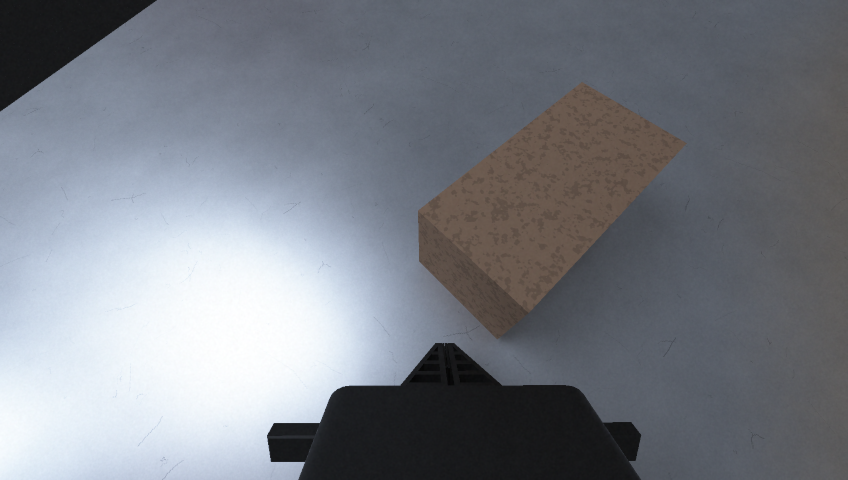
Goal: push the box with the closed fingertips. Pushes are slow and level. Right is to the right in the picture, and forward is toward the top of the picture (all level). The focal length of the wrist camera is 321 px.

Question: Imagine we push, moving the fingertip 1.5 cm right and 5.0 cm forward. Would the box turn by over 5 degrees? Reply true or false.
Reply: true

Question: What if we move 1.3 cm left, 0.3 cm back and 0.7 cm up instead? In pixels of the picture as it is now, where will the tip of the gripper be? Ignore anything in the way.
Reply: [416, 361]

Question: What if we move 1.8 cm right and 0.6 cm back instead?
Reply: [483, 372]

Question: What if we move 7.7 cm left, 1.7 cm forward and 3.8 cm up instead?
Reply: [245, 298]
